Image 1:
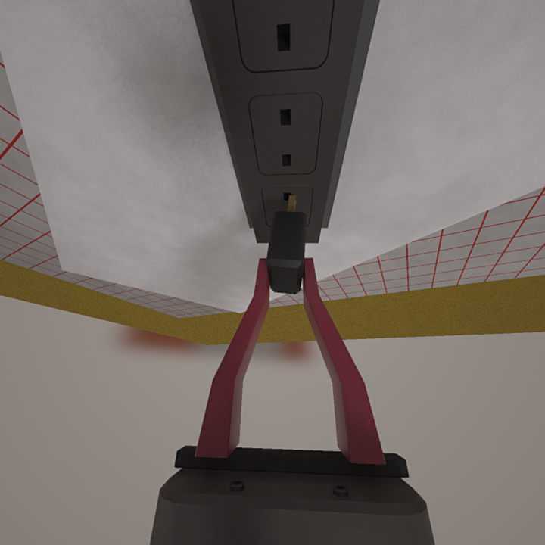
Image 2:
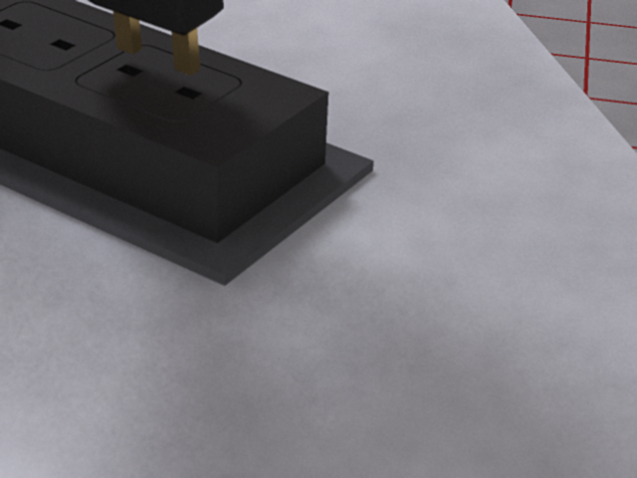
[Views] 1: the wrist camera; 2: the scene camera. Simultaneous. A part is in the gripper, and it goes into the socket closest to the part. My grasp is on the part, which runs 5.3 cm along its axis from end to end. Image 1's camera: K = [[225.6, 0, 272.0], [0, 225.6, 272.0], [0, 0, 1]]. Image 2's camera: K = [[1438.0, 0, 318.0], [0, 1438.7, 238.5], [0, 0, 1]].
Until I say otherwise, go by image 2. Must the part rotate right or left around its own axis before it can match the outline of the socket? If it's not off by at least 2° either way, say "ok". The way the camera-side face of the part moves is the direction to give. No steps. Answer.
ok

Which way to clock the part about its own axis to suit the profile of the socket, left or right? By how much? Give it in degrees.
right, 1°
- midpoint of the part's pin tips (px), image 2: (158, 60)
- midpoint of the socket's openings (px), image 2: (158, 81)

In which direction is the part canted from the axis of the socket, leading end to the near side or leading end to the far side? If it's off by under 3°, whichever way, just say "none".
none

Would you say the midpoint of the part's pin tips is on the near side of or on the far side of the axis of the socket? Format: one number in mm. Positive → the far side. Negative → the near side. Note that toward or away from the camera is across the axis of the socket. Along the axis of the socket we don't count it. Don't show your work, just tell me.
+4

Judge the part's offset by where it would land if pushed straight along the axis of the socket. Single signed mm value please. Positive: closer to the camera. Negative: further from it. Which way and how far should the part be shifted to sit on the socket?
4
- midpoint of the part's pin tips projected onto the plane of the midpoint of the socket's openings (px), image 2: (158, 74)
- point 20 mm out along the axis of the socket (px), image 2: (157, 18)
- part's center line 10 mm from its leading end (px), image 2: (155, 30)

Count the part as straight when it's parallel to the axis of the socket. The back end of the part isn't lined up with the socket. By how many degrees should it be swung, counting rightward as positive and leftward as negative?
+3°

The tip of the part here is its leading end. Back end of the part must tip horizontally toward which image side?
Right
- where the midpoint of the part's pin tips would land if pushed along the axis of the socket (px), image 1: (292, 205)
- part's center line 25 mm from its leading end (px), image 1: (288, 241)
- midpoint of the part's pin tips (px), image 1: (292, 210)
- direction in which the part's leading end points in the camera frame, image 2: [0.01, 0.80, 0.60]
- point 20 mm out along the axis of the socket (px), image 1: (286, 232)
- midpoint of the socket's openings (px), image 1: (287, 208)

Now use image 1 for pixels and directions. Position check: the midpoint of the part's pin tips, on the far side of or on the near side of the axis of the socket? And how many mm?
near side, 3 mm

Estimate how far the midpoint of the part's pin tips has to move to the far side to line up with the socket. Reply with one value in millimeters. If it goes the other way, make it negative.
+3
